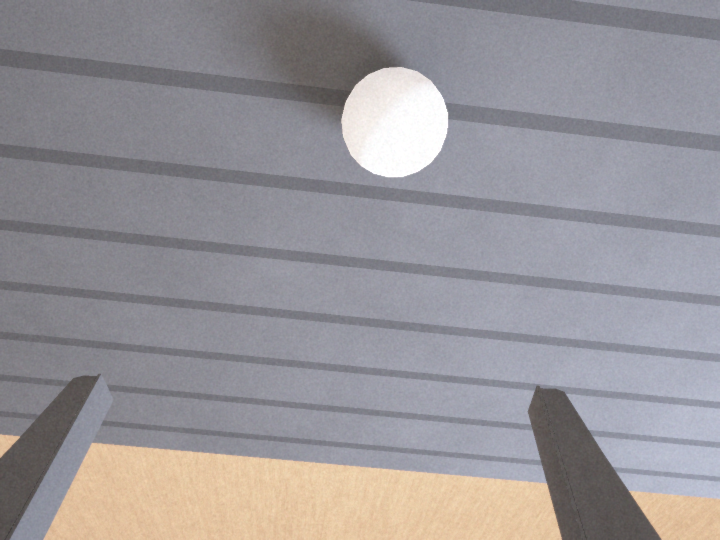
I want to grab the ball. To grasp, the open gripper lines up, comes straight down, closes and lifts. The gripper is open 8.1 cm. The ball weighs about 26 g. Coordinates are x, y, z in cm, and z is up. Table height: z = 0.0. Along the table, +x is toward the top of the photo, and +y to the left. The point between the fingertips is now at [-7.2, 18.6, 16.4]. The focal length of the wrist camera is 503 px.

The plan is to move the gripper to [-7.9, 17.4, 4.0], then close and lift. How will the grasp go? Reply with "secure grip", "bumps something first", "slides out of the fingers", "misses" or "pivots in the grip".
slides out of the fingers
